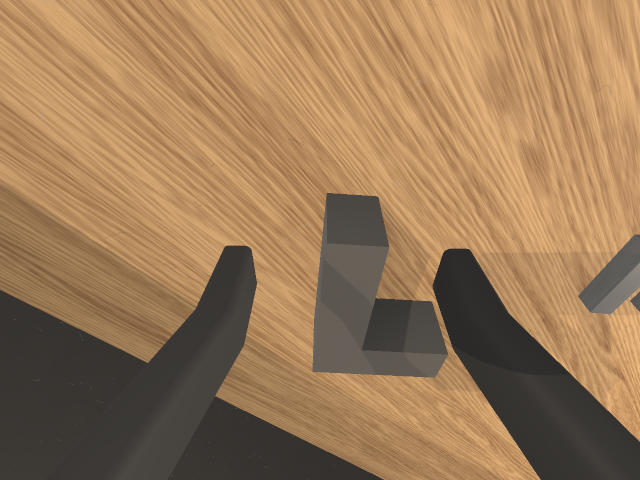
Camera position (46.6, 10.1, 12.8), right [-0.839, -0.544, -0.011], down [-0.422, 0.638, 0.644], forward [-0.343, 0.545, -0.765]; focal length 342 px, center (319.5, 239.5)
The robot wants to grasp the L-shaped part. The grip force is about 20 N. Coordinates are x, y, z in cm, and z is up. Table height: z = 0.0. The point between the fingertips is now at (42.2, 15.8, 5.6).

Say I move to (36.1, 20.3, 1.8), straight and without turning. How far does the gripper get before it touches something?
About 6.0 cm

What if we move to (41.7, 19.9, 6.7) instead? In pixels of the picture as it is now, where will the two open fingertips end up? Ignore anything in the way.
(209, 365) and (366, 367)

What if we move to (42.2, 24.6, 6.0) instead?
(162, 395) and (288, 397)

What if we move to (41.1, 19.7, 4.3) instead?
(240, 312) and (375, 314)

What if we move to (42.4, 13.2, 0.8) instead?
(301, 128) and (451, 130)

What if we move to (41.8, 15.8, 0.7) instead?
(281, 185) and (412, 187)
